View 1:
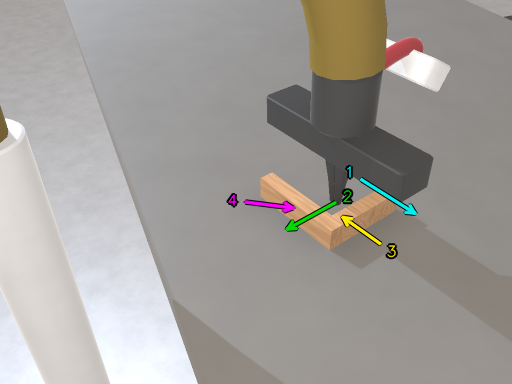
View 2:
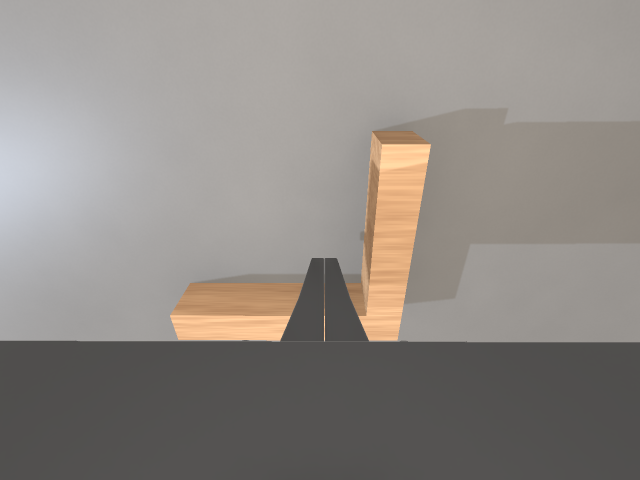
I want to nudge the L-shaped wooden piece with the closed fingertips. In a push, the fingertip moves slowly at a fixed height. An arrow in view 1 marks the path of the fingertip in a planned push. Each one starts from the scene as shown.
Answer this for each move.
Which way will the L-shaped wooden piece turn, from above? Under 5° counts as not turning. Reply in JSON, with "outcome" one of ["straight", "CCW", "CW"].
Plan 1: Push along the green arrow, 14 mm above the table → {"outcome": "straight"}
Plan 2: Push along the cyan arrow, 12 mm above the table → {"outcome": "CW"}
